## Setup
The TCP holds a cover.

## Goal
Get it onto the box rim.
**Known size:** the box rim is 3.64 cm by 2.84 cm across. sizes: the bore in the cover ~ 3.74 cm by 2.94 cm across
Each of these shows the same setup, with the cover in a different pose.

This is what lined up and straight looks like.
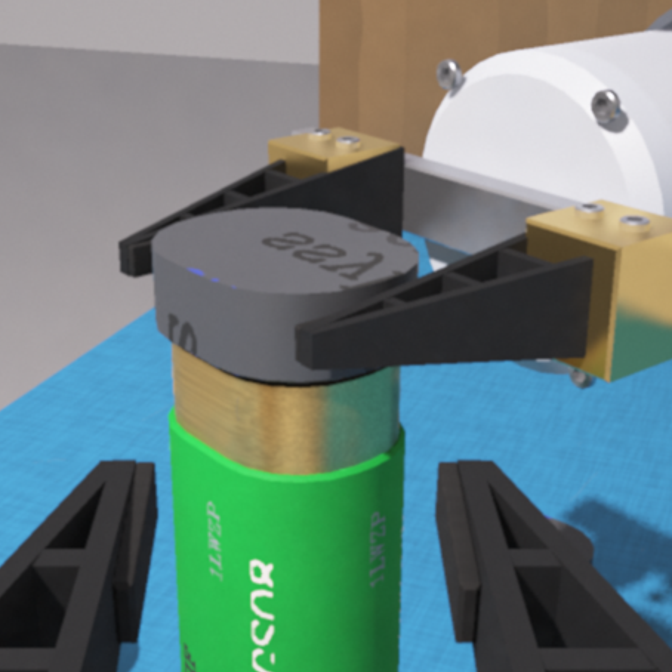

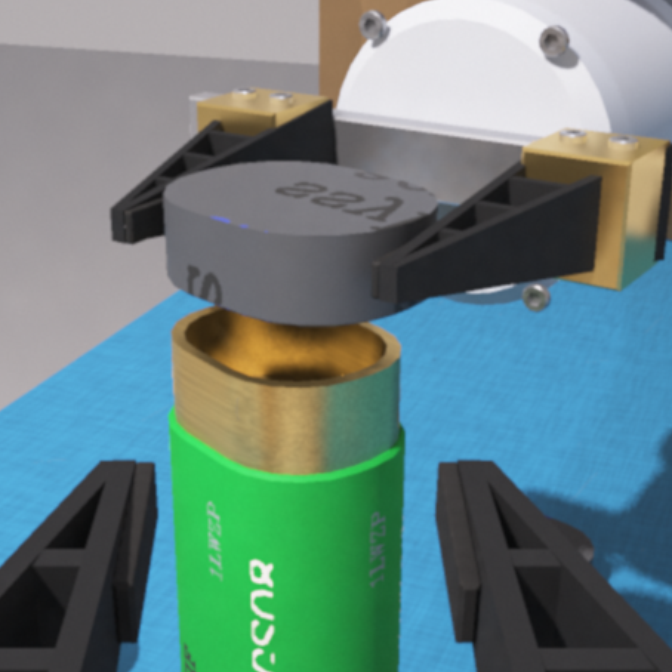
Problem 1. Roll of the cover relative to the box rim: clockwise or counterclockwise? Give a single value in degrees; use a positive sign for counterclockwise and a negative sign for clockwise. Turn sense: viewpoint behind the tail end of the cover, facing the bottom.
7
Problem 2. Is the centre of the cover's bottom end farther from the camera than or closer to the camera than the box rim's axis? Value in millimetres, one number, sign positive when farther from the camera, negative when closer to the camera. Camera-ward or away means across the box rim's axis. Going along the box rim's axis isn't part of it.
2.2
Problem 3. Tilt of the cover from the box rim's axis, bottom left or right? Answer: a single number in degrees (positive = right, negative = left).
0
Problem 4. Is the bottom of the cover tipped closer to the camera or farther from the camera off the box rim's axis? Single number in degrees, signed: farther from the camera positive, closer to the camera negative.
0
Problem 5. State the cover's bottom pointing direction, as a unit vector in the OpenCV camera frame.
[0.01, 0.93, 0.37]

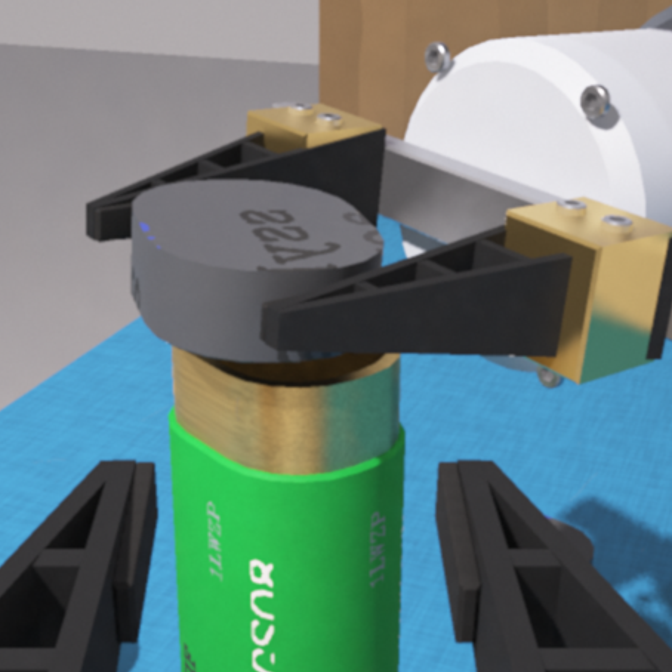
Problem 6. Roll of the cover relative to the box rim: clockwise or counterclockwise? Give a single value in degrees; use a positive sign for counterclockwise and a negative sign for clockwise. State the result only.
-21
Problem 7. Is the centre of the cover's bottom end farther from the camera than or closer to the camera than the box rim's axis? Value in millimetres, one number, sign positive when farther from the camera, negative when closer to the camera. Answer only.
-3.6
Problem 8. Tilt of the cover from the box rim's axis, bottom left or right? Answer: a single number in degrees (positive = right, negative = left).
-4
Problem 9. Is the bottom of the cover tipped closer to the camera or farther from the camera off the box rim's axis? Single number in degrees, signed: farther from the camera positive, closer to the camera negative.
1
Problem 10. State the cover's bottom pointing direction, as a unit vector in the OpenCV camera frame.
[-0.07, 0.92, 0.39]

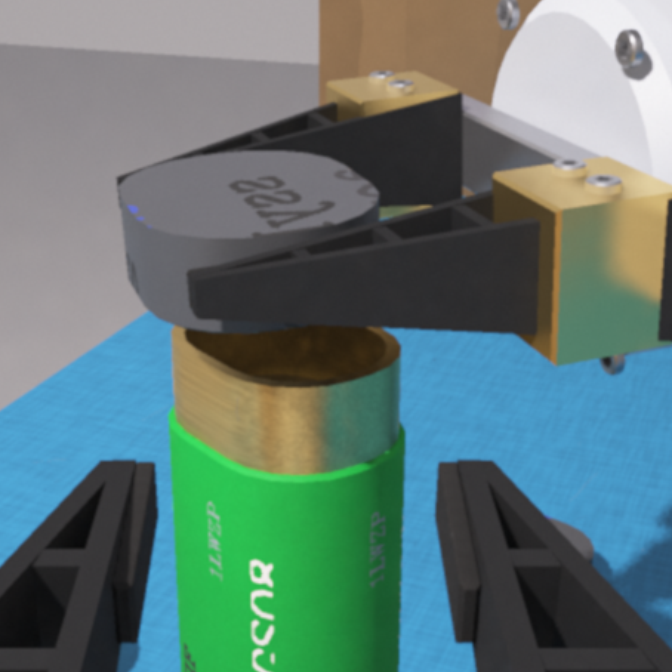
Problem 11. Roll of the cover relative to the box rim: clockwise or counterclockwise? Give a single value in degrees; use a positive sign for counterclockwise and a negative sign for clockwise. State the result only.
-19
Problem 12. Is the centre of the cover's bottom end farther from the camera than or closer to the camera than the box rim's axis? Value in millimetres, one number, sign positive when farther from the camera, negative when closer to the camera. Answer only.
-6.2
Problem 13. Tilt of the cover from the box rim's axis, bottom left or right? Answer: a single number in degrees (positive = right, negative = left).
2
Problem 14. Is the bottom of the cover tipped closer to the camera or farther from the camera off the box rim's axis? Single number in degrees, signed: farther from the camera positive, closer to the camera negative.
1
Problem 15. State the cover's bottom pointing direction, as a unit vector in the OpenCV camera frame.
[0.05, 0.92, 0.39]

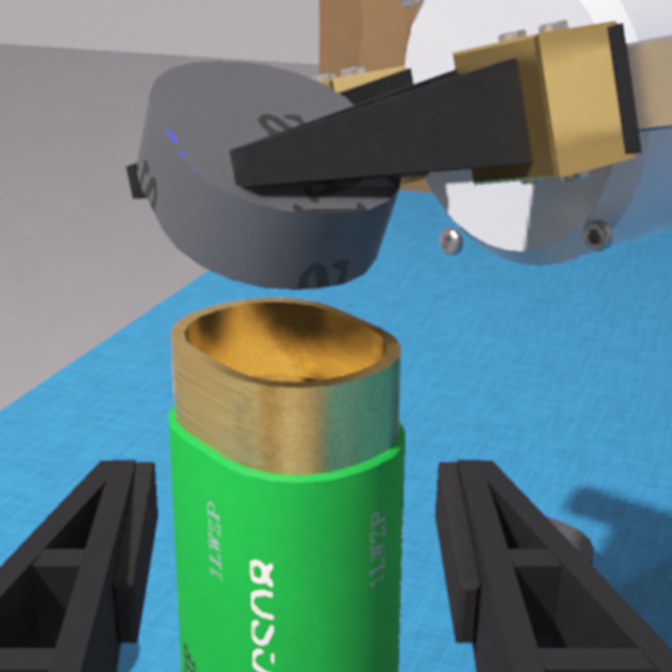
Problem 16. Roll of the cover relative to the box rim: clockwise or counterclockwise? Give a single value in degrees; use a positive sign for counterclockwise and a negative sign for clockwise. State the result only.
-14
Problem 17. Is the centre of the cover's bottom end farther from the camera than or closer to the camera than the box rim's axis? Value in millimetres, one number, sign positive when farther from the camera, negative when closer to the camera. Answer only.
5.6
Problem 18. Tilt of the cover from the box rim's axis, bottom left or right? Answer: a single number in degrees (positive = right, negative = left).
-13
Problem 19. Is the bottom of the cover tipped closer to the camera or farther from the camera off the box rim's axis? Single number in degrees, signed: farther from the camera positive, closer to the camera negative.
16
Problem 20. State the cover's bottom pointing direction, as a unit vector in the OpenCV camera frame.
[-0.23, 0.77, 0.59]

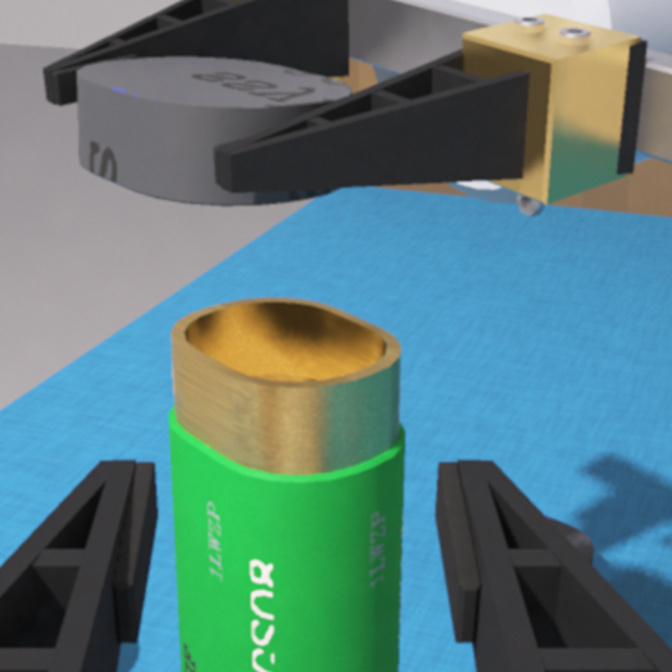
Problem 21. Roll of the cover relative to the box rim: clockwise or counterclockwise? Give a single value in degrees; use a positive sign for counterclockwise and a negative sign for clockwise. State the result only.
0
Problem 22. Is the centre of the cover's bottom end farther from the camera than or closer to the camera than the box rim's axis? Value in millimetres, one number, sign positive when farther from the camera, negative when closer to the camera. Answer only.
2.7
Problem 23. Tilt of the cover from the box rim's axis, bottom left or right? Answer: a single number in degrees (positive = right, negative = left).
-3
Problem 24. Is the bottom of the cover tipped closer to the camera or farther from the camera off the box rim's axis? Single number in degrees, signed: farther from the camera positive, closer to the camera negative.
-1
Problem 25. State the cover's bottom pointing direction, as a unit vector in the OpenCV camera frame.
[-0.04, 0.93, 0.36]

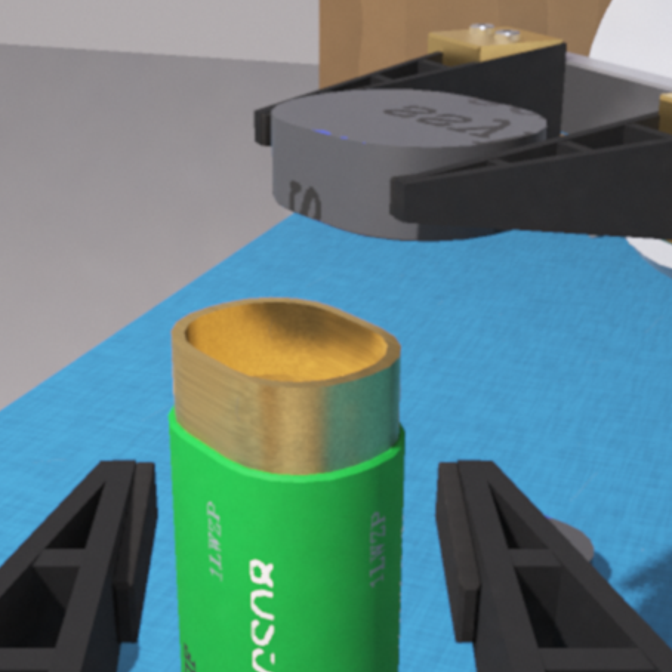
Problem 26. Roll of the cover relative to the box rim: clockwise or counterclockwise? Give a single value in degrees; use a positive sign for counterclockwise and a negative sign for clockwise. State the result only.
-1
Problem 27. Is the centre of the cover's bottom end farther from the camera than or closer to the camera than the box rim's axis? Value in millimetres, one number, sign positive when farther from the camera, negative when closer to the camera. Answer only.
5.2
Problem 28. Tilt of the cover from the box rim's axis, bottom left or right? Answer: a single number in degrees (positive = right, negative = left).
0
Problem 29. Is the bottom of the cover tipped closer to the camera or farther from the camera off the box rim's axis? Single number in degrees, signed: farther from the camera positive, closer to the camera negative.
0
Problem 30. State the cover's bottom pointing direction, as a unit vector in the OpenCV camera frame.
[0.01, 0.93, 0.37]

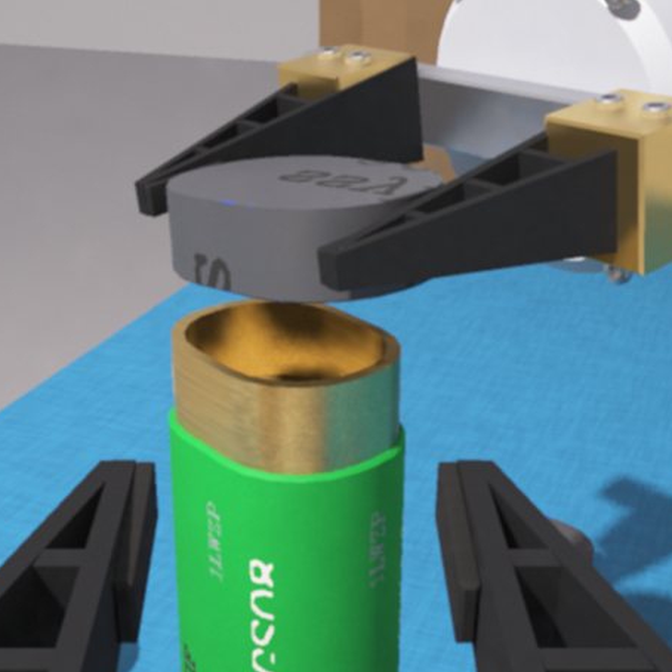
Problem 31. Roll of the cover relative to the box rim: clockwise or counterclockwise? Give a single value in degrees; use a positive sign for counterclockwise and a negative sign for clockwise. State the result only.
8
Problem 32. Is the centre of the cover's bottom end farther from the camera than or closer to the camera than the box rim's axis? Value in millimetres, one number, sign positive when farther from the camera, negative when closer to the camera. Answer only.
1.0
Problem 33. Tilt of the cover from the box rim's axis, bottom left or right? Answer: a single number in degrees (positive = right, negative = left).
3
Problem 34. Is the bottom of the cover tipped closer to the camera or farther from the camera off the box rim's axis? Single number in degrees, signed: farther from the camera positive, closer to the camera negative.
-4
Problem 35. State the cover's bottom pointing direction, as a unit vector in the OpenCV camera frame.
[0.05, 0.95, 0.31]
